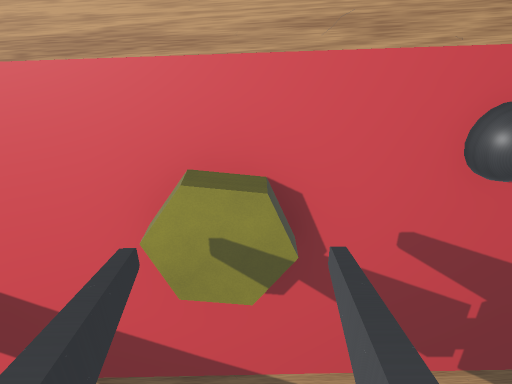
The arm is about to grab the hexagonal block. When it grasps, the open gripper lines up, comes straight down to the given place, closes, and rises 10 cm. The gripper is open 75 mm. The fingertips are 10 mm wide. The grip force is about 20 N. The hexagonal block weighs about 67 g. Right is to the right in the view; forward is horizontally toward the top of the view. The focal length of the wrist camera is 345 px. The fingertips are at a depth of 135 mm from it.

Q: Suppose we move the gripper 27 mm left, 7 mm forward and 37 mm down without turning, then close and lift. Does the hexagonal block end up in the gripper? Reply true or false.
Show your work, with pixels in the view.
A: Open fingertips: (103, 198) and (259, 196)
Their height above the table: 11 mm
Way in: a finger hits the hexagonal block at (259, 196).
Answer: false
